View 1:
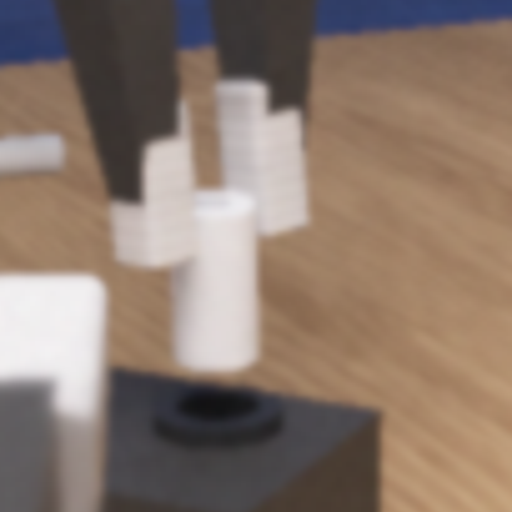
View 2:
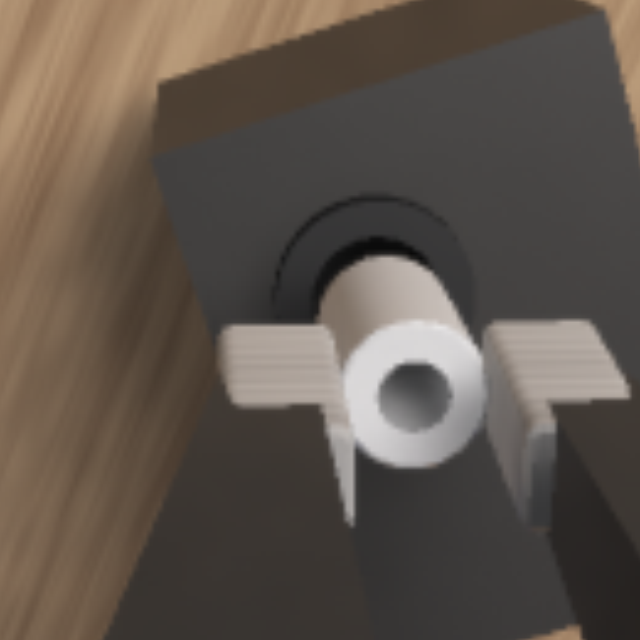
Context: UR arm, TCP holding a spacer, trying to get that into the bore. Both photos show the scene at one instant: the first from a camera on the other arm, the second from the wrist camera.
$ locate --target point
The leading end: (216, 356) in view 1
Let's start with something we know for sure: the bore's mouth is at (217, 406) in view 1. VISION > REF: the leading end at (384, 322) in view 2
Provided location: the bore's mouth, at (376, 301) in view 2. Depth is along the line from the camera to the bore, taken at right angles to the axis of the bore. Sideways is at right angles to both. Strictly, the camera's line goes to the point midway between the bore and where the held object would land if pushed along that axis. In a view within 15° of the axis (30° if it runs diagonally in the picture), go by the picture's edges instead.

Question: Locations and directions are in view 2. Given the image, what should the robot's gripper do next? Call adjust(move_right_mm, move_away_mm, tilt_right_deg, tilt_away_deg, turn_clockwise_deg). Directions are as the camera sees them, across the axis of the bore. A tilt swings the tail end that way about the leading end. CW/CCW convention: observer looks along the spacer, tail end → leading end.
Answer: adjust(0.0, 0.0, 0, 0, 0)
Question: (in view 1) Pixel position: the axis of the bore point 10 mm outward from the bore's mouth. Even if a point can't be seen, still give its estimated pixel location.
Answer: (215, 341)
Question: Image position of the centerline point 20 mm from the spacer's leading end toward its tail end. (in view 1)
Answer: (212, 223)
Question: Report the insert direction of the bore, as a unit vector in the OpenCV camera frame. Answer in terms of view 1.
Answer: [0.01, 0.93, 0.37]
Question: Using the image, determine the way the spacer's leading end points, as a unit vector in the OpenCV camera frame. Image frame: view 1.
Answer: [0.01, 0.93, 0.37]
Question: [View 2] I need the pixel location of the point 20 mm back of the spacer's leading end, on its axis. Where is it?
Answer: (410, 385)
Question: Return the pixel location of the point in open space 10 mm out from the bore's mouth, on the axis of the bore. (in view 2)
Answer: (387, 328)
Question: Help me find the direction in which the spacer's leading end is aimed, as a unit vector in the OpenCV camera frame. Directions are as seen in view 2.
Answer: [-0.06, -0.34, 0.94]
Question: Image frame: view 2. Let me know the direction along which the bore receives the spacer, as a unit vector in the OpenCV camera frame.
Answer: [-0.06, -0.34, 0.94]
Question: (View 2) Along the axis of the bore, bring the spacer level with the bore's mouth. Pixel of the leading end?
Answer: (376, 300)
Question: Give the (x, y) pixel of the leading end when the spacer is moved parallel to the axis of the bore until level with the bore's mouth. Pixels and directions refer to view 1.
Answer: (217, 406)
